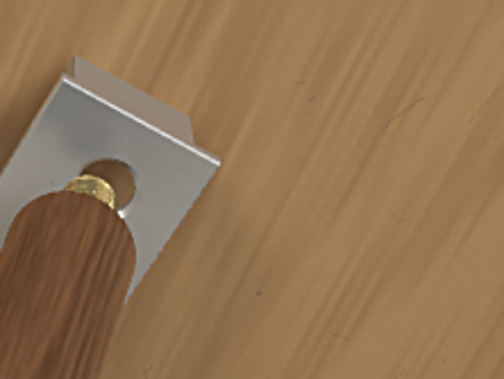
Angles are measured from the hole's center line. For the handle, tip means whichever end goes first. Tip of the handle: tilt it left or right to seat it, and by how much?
Left by 8°
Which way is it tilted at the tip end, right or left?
right
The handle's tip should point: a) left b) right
a
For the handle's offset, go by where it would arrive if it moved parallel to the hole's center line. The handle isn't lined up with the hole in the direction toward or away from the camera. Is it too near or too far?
Too near
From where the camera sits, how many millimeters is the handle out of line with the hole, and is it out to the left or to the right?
3.0 mm, to the left
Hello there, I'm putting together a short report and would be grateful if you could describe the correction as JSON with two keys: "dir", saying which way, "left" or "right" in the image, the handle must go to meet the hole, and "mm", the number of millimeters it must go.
{"dir": "right", "mm": 3.0}
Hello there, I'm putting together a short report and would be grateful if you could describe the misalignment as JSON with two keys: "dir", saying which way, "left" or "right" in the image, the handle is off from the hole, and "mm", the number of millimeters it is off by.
{"dir": "left", "mm": 3.0}
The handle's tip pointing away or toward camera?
away
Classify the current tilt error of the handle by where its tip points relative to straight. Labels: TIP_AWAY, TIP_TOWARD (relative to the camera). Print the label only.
TIP_AWAY
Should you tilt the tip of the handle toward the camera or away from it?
toward
